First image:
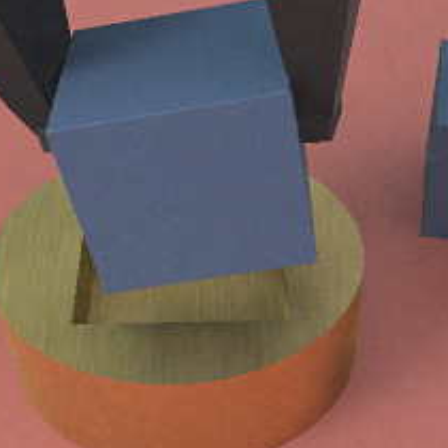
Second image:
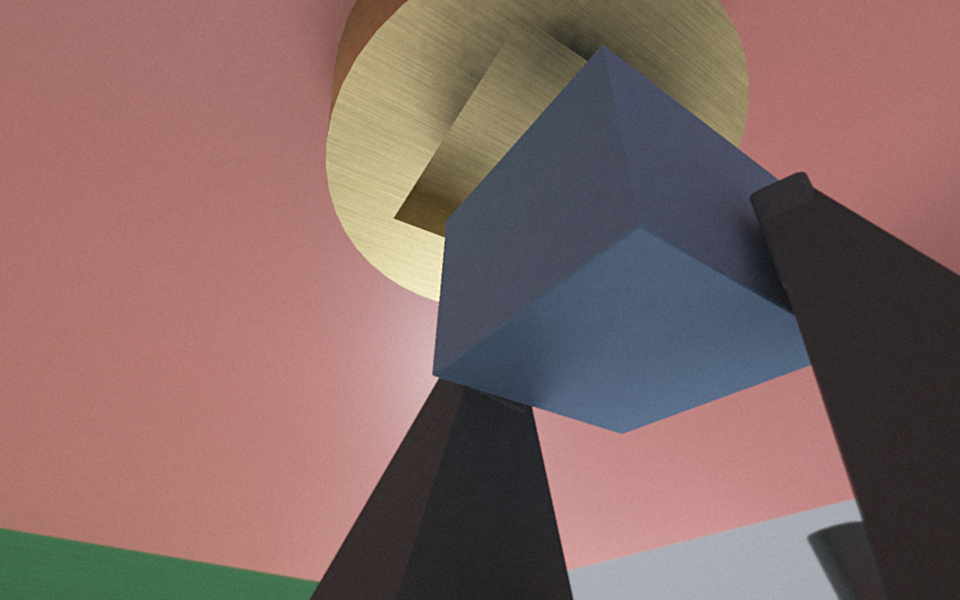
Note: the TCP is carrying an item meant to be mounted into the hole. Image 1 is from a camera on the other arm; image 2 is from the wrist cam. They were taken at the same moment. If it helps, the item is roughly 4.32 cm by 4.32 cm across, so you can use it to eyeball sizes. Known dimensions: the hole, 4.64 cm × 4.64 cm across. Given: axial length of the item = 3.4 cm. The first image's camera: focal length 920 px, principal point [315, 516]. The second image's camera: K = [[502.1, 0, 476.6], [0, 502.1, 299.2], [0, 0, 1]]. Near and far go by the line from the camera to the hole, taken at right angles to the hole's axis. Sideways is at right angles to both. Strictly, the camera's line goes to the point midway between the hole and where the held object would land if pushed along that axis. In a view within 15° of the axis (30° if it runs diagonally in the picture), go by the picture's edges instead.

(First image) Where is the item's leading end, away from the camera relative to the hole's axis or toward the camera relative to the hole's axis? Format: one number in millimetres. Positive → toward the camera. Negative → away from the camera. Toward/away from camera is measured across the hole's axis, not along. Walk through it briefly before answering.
The first image: leading end at [212, 220], hole at [182, 252]
The second image: leading end at [602, 200], hole at [543, 179]
Let g be the gap along the axis, d the offset away from the first image's camera, and s the offset to the right in the first image
s ≈ 7.2 mm
In the first image it looks 6.2 mm out along the axis: 0.79 g + 0.62 d - 0.01 s = 6.2
In the second image it looks 7.6 mm out along the axis: 0.64 g - 0.59 d - 0.49 s = 7.6
Solving: g = 12.3 mm, d = -5.5 mm
So: 5.5
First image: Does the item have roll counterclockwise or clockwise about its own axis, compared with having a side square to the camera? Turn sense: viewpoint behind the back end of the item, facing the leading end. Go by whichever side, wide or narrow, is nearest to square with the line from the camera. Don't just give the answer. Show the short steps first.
Across its leading end, its midline runs from [114, 235] to [311, 204]
Square to the camera, that would run from [114, 243] to [309, 197]
So it's rolled about 8° clockwise
So: clockwise
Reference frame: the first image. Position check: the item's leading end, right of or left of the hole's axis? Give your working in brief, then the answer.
Leading end at [212, 220], hole at [182, 252]
Gap along the axis ≈ 12.3 mm
Pushed straight in, it lands at [215, 266]
Its miss has a component of 31.7 px right
Scale that way ≈ 4.41 px/mm
Offset = 31.7 / 4.41 = 7.2 mm
So: right
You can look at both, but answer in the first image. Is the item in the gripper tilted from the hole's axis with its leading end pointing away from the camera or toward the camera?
toward
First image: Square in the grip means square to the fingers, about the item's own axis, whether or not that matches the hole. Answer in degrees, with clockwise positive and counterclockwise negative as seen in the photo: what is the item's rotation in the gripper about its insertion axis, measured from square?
-14°
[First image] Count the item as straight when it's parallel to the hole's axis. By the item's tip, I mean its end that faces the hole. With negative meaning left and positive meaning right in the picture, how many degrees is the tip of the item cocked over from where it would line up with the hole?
9°
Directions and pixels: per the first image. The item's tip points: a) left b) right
b
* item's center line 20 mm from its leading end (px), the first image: [190, 131]
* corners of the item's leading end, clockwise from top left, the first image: [122, 184], [306, 154], [317, 262], [106, 295]
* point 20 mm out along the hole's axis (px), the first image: [174, 175]
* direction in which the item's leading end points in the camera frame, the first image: [0.14, 0.64, 0.75]
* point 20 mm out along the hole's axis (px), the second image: [567, 246]
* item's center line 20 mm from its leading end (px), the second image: [616, 286]
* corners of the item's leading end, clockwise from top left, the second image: [602, 43], [779, 179], [603, 293], [446, 219]
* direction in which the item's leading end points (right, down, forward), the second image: [0.03, -0.82, 0.57]
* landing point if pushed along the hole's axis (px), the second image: [585, 162]
